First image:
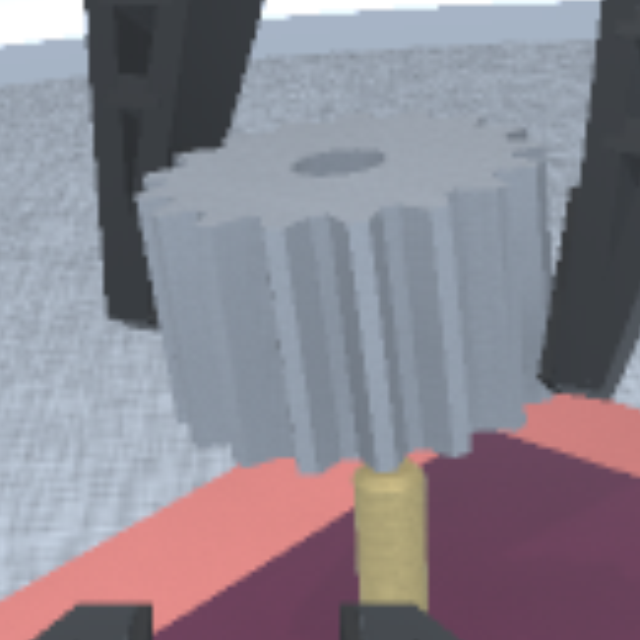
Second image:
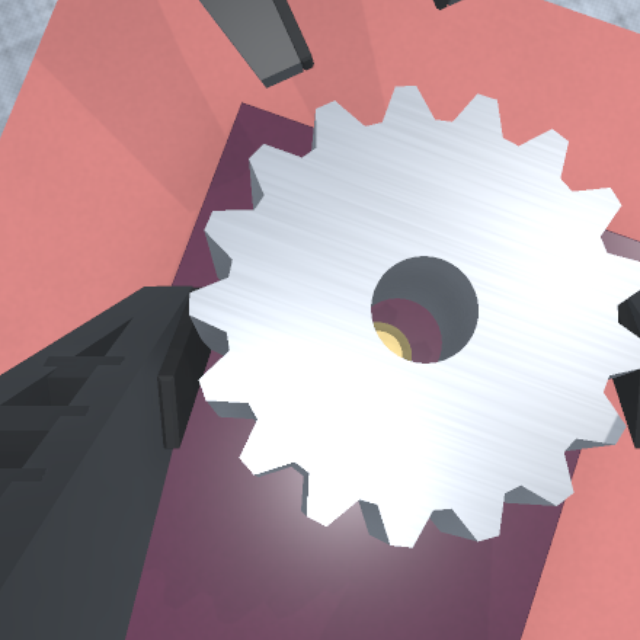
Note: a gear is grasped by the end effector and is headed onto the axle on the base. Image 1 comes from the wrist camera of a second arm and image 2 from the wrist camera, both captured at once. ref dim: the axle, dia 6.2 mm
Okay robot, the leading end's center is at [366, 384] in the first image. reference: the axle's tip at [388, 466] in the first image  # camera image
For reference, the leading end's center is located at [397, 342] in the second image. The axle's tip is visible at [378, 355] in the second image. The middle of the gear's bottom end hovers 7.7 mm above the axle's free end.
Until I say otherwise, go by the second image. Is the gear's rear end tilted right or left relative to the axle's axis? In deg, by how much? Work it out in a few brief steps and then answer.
Leading end at [397, 342]
10 mm back along its center line: [410, 326]
If it were straight, that would be at [403, 328]
The difference has a component of 7.3 px right
At about 13.16 px/mm, that's 7.3 / 13.16 = 0.6 mm
Its rear end leans asin(0.6 / 10) = 3° that way, so its leading end points left
Final answer: right, 3°
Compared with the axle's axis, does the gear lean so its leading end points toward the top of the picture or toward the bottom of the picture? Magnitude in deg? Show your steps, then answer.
Leading end at [397, 342]
10 mm back along its center line: [410, 326]
If it were straight, that would be at [403, 328]
The difference has a component of 2.2 px toward the top of the picture
At about 13.11 px/mm, that's 2.2 / 13.11 = 0.2 mm
Its rear end leans asin(0.2 / 10) = 1° that way, so its leading end points toward the bottom of the picture
Final answer: down, 1°
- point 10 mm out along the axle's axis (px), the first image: [383, 359]
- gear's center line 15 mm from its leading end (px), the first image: [345, 213]
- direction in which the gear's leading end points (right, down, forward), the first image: [0.14, 0.84, 0.52]
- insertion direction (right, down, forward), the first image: [0.09, 0.84, 0.53]
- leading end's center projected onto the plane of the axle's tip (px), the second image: [394, 350]
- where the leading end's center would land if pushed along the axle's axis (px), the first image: [370, 466]
